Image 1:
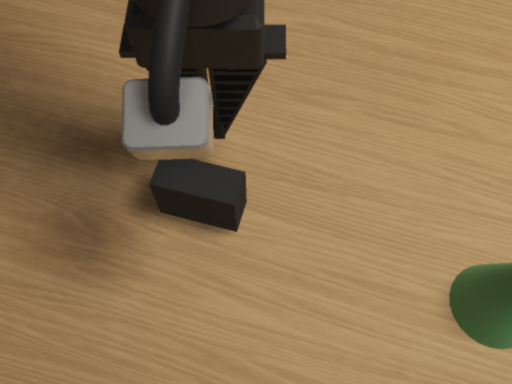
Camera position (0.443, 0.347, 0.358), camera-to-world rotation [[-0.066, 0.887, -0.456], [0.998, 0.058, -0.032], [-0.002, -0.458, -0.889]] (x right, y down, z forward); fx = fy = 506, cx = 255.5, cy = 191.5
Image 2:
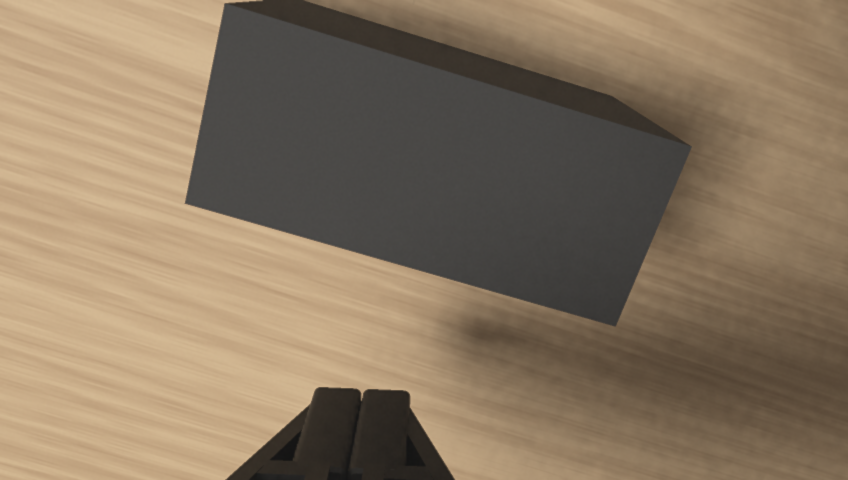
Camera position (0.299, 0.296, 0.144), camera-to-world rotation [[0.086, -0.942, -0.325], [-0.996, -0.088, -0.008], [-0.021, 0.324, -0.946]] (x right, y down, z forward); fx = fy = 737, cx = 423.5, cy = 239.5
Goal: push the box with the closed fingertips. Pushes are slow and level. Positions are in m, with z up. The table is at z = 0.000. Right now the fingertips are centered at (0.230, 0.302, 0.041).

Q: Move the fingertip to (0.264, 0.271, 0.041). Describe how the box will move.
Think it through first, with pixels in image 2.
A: The push goes from (362, 428) to (584, 251).
In image 2, it goes mostly right.
The center of mass is at (434, 140). Projected to the push's height, it's at (433, 163).
The push's line passes below the center of mass.
Pushing right, below the center of mass, turns it counterclockwise.
Answer: It slides, and turns counterclockwise by about 25° (seen from above).

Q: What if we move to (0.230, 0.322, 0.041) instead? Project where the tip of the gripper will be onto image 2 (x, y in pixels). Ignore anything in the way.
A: (240, 417)

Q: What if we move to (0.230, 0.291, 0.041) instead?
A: (432, 434)

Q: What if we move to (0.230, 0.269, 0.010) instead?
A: (543, 357)
